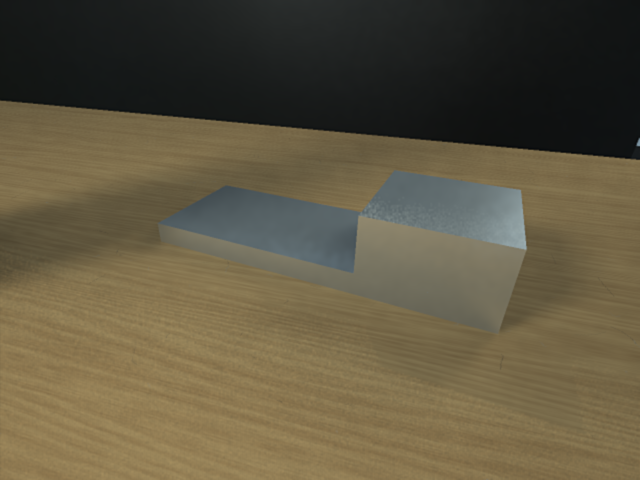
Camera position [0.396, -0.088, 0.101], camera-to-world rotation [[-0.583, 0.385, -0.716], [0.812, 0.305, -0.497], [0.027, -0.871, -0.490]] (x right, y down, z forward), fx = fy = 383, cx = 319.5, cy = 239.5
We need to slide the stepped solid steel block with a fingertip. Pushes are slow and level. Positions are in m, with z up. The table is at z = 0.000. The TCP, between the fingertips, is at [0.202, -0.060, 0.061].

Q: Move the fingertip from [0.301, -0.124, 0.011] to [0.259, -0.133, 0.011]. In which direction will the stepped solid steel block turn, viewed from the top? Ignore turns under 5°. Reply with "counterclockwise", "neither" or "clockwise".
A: counterclockwise

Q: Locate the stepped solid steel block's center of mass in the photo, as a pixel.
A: [377, 236]
